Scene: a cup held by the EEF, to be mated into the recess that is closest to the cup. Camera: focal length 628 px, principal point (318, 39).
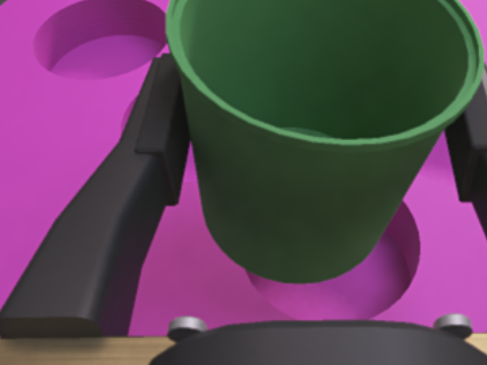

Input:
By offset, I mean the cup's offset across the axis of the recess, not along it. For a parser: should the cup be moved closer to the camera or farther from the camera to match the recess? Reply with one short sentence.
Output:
It should be moved farther from the camera.

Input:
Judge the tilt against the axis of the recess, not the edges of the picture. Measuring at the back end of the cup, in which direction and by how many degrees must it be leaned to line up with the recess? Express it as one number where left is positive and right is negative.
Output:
+5.8°

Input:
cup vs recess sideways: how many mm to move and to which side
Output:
10.2 mm, right

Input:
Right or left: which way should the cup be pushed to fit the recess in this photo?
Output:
It should be pushed to the right.

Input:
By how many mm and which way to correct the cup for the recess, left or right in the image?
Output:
10.2 mm right
